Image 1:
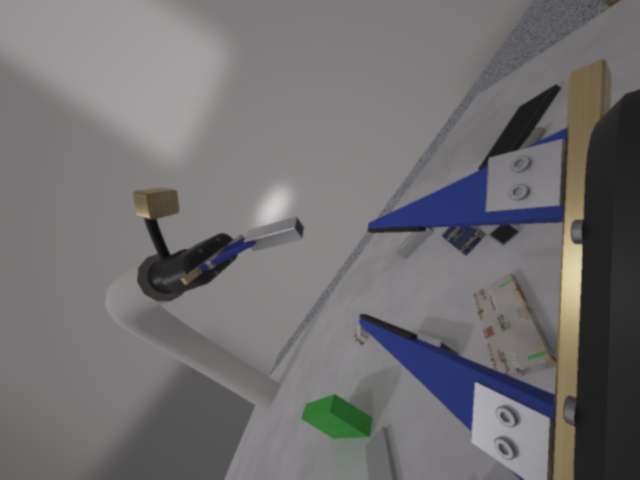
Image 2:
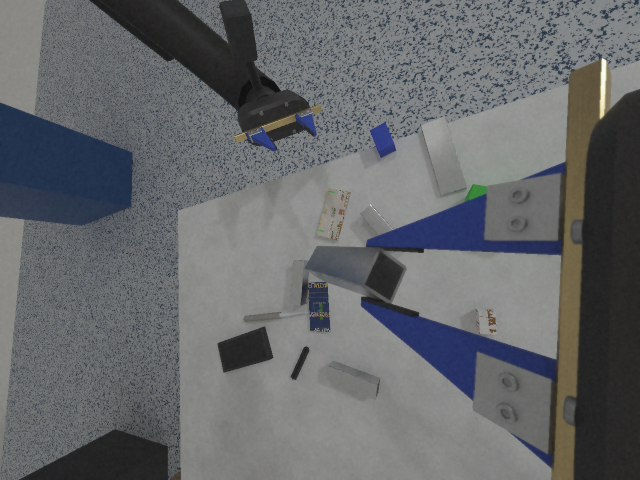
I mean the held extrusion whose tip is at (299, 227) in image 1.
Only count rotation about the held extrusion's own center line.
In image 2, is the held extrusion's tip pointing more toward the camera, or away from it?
away
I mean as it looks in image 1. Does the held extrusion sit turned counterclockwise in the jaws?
yes
